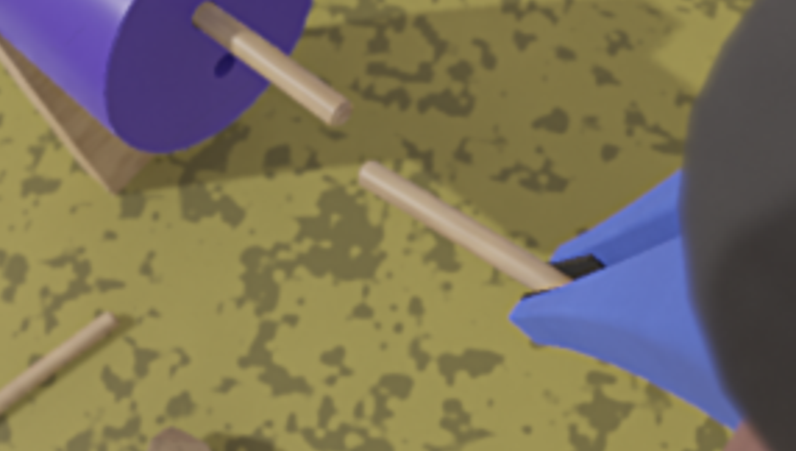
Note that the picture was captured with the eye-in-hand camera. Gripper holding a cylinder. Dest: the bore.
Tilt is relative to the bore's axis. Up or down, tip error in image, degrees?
Down 6°
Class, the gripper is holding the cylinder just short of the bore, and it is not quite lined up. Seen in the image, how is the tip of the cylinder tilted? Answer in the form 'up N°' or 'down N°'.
down 6°
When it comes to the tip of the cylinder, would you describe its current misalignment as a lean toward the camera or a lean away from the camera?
Away
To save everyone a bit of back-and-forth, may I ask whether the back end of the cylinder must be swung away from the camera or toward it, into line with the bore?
Away
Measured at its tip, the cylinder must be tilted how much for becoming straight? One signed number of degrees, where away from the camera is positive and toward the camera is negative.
-4°
